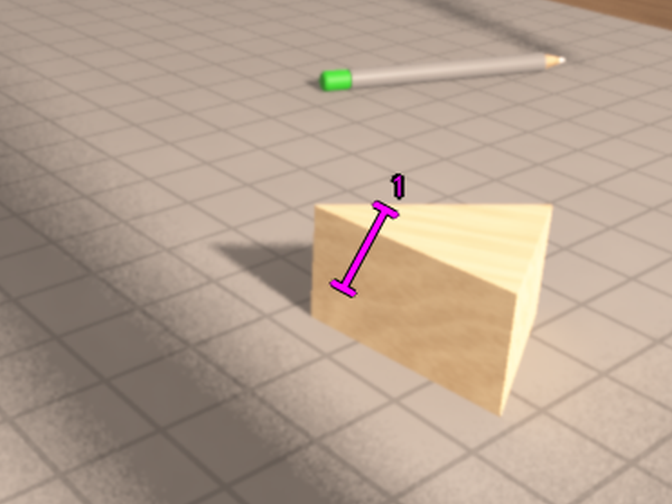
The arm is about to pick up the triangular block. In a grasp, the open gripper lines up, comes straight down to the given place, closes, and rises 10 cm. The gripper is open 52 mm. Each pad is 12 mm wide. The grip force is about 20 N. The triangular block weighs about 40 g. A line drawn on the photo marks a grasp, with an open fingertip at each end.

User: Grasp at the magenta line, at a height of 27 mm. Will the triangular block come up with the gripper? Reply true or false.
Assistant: true
